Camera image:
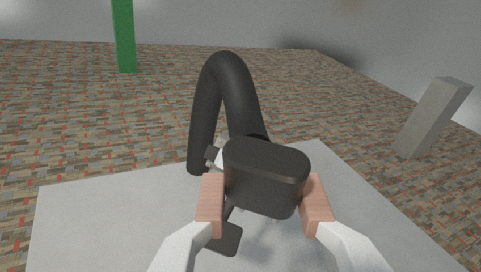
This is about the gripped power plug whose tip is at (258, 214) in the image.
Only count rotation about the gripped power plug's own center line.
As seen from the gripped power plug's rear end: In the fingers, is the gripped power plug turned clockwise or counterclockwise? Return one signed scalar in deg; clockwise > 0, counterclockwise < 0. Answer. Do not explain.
18
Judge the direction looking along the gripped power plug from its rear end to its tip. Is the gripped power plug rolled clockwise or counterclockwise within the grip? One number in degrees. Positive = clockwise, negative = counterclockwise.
18
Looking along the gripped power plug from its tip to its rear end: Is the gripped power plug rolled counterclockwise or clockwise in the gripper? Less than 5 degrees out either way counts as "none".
counterclockwise
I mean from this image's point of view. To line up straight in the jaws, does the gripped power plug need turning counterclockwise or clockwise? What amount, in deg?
counterclockwise, 18 degrees
